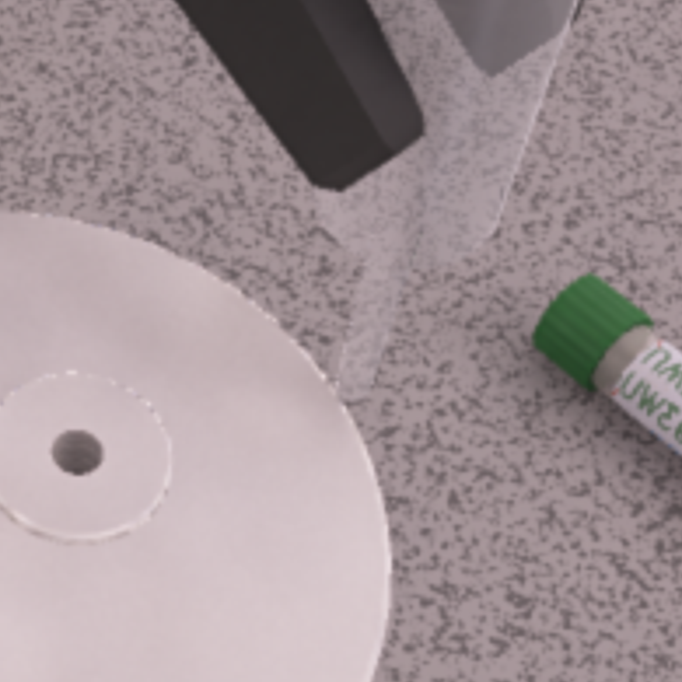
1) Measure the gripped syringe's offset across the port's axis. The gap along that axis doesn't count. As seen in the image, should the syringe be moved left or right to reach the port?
Left
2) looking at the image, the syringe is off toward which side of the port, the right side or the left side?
the right side
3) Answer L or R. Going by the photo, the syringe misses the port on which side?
R
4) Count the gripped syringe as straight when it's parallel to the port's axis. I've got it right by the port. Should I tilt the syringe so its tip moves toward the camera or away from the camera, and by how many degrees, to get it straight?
Tip away from the camera, 3°
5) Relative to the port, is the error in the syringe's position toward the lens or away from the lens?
Away from the lens
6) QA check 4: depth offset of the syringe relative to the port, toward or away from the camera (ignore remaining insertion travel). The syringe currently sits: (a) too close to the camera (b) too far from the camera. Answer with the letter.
b
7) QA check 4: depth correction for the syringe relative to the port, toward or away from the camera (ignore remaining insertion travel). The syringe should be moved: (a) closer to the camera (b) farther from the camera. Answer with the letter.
a
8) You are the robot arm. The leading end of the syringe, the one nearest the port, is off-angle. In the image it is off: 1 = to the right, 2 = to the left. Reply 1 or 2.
1
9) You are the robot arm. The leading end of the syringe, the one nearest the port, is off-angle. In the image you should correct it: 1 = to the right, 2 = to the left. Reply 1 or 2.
2
